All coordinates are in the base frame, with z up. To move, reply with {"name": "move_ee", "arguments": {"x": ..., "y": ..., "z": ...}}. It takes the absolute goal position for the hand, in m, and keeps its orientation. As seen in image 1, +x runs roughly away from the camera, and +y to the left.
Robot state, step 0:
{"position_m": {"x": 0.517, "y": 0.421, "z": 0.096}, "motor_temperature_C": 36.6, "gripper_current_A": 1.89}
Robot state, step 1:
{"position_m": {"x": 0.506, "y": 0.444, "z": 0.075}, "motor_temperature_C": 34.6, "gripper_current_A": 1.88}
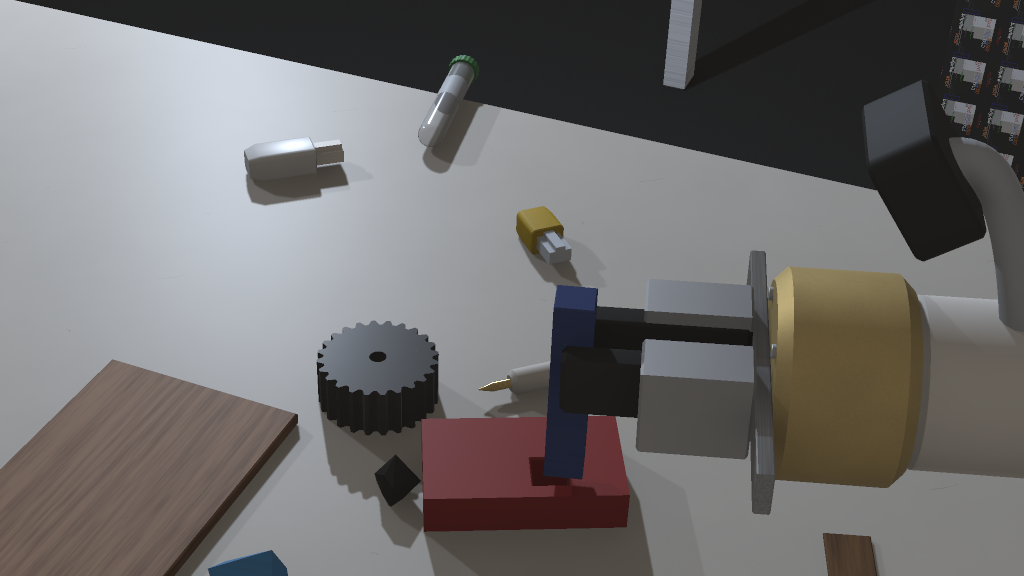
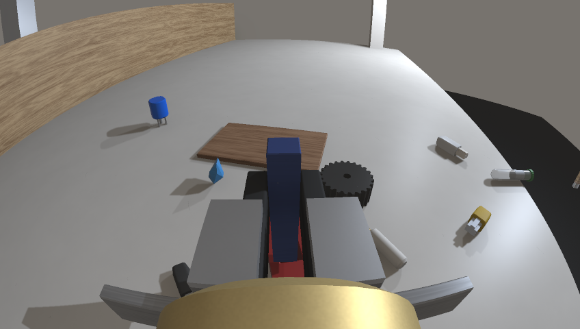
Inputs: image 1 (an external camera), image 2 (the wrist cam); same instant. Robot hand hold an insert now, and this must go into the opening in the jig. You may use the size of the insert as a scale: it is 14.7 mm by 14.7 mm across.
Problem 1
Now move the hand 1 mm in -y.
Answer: {"name": "move_ee", "arguments": {"x": 0.506, "y": 0.443, "z": 0.075}}

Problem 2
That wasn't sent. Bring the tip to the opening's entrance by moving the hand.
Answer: {"name": "move_ee", "arguments": {"x": 0.509, "y": 0.449, "z": 0.069}}
